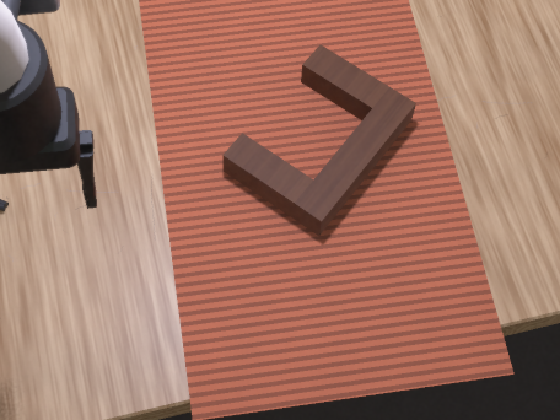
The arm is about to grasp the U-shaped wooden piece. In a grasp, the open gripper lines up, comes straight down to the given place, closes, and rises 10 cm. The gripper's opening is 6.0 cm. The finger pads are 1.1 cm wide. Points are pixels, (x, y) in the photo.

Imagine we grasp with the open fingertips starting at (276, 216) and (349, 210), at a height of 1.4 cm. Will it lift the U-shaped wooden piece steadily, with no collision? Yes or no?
No
